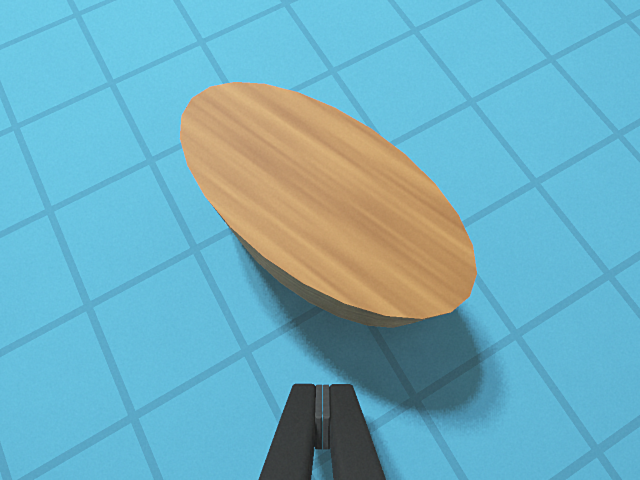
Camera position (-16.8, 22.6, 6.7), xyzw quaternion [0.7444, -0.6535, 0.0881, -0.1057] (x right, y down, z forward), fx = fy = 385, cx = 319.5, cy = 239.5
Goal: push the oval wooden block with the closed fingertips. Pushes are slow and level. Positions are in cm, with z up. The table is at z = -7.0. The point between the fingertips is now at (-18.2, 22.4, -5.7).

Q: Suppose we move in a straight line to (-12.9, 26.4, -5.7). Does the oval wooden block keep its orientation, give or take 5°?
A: No

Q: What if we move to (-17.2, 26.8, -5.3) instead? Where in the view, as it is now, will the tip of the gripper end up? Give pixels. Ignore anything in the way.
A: (182, 343)

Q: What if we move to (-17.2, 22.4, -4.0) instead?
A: (327, 366)
